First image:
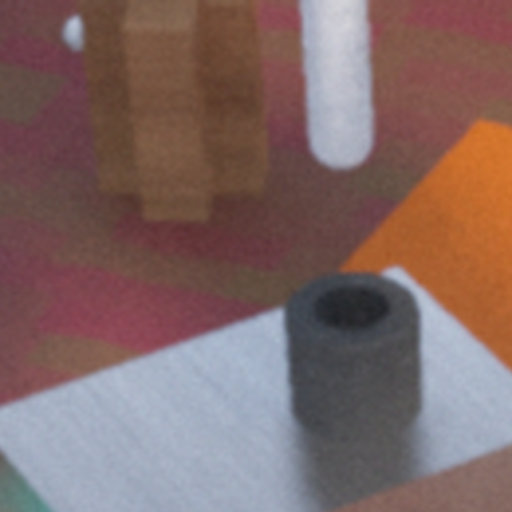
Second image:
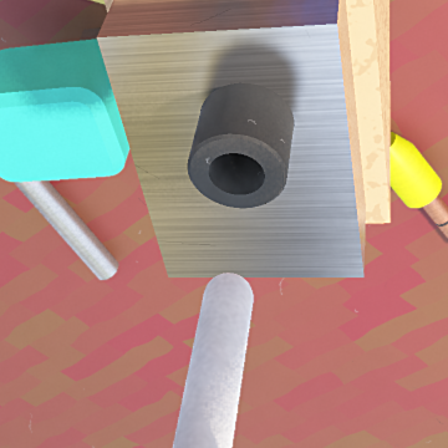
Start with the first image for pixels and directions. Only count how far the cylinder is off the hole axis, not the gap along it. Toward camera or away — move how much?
1.8 mm away from the camera.
